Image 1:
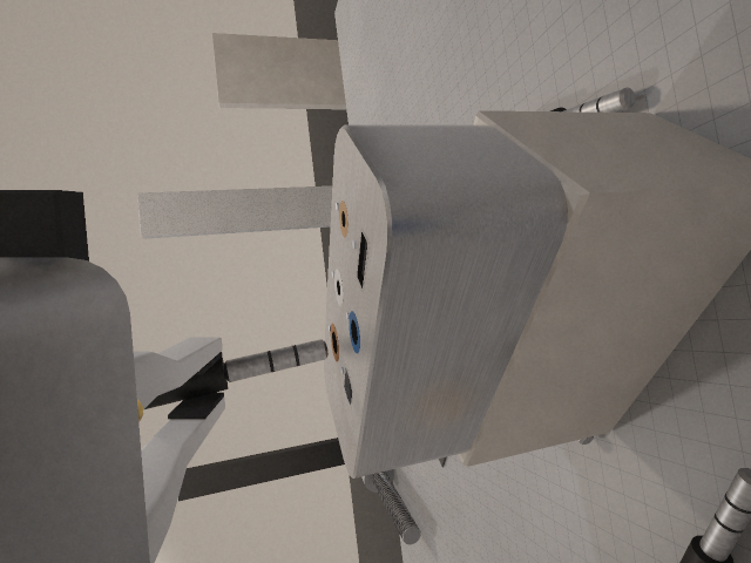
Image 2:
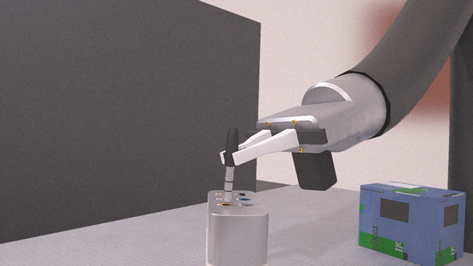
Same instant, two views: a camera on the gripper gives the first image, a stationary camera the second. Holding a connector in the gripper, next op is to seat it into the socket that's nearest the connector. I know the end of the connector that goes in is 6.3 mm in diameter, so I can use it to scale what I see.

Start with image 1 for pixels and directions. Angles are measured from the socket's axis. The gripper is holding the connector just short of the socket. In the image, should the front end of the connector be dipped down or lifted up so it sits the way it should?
down
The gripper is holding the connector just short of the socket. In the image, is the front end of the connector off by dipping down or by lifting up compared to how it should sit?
up
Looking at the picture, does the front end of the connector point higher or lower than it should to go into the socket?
higher
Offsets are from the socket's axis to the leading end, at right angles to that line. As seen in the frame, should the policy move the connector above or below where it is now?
Above
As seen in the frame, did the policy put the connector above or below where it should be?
Below
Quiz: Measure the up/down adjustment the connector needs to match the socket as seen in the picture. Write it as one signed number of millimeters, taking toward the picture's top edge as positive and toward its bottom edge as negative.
+1.5 mm
